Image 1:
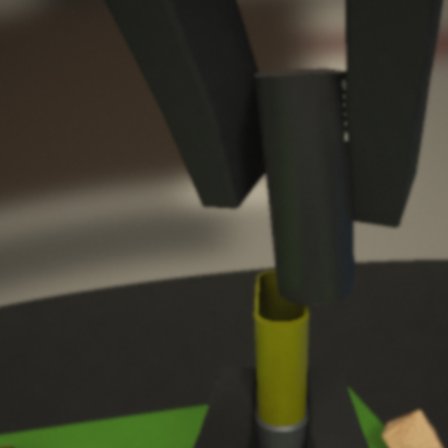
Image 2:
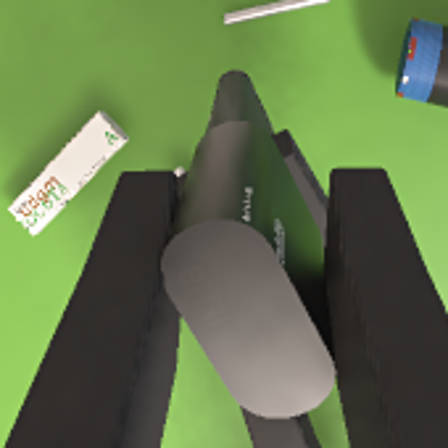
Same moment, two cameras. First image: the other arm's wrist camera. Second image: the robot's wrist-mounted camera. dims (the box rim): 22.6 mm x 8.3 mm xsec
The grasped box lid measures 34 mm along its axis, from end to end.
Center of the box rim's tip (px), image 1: (280, 293)
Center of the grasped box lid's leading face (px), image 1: (310, 267)
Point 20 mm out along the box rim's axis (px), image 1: (279, 175)
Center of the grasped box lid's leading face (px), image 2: (259, 202)
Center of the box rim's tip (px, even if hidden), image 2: (241, 241)
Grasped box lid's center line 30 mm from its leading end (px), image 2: (252, 309)
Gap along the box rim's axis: 2.5 mm
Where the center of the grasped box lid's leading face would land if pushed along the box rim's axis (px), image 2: (259, 197)
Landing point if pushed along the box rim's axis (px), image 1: (310, 281)

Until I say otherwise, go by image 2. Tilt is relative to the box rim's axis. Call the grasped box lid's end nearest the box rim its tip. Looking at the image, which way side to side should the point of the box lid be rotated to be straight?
Left

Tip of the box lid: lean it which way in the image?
Left

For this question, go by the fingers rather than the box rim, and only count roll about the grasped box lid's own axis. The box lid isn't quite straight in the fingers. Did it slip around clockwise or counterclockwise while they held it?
It slipped around counterclockwise, 26 degrees.

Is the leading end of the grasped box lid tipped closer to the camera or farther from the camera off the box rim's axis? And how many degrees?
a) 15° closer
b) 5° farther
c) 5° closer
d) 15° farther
c

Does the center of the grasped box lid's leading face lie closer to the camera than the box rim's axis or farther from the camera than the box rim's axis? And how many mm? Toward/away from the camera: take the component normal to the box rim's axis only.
Closer, 7.1 mm

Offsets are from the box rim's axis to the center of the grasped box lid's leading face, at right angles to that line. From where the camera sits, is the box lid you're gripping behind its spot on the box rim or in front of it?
In front

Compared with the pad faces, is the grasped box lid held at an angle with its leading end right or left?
Right

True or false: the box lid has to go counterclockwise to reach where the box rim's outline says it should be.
False.
